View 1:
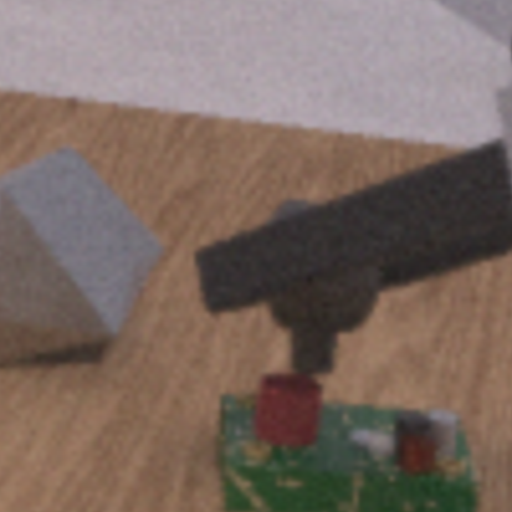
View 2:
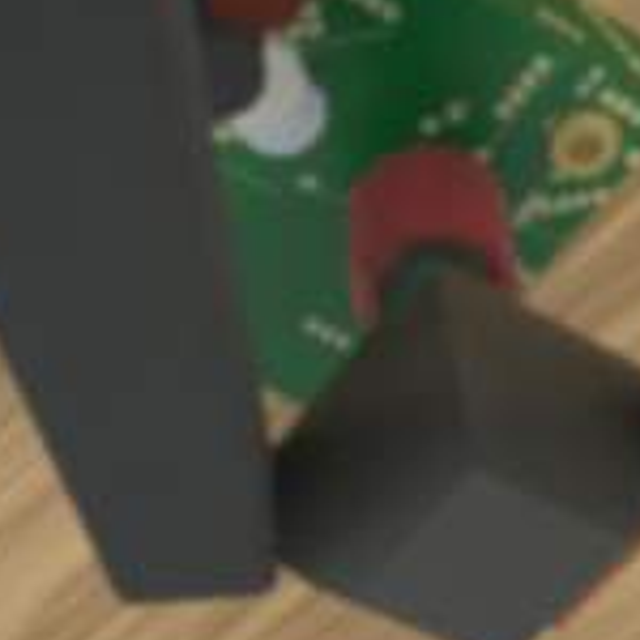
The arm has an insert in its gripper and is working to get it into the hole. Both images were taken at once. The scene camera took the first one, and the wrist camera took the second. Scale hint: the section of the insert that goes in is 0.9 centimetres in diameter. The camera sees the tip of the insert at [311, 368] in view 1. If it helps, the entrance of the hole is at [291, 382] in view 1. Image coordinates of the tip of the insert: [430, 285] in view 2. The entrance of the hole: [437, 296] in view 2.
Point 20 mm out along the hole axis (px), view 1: [303, 283]
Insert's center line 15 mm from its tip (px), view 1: [317, 293]
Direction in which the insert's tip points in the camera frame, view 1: [-0.03, 0.91, 0.41]
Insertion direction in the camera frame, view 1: [-0.08, 0.91, 0.40]
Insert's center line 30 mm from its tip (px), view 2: [489, 563]
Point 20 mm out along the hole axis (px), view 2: [460, 465]
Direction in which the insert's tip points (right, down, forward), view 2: [-0.06, -0.75, 0.65]
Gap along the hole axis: 4.2 mm
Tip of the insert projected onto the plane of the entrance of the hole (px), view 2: [426, 252]
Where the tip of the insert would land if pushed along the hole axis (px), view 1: [308, 388]
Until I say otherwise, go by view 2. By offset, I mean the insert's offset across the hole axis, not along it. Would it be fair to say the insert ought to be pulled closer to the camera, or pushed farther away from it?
pushed
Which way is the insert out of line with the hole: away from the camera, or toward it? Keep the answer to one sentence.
It is out of line toward the camera.
